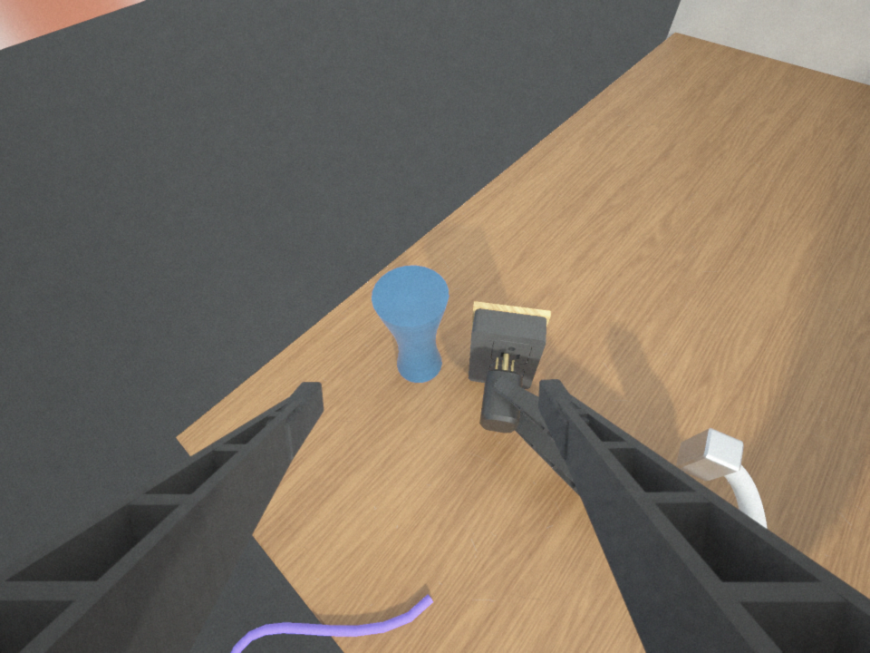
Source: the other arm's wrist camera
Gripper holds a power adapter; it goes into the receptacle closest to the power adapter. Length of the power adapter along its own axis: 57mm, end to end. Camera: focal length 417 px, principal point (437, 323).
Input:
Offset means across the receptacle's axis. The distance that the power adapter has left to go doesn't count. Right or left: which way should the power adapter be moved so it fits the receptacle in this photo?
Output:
right

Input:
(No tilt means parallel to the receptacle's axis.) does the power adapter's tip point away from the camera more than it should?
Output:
no

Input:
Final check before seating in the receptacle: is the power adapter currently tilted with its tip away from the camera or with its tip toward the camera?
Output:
It is tilted with its tip 5° toward the camera.

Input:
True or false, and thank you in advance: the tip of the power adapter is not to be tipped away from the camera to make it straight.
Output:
False
